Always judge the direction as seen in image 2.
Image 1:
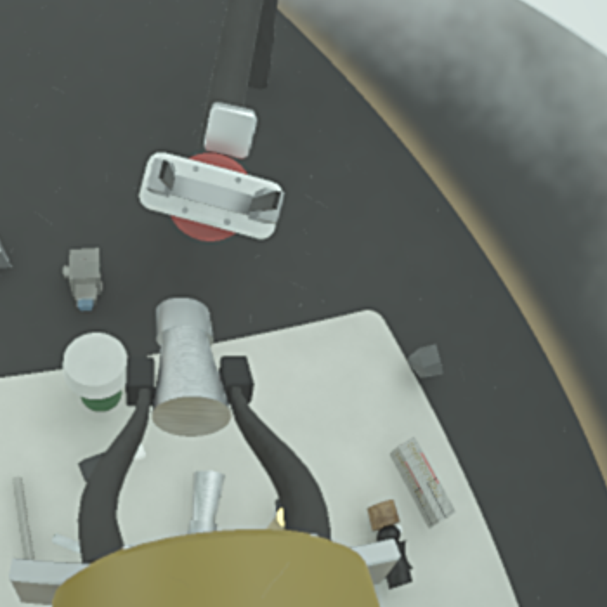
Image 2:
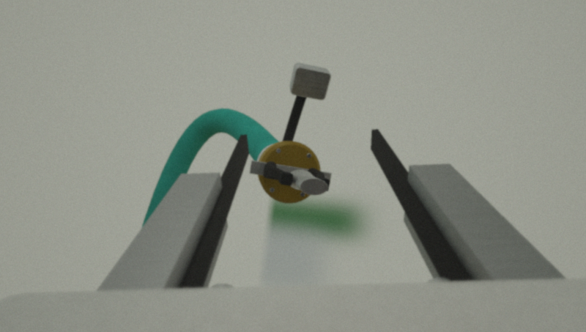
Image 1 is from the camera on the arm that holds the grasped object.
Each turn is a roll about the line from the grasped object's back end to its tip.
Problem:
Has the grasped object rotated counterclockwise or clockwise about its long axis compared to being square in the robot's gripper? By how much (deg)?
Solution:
counterclockwise, 5°
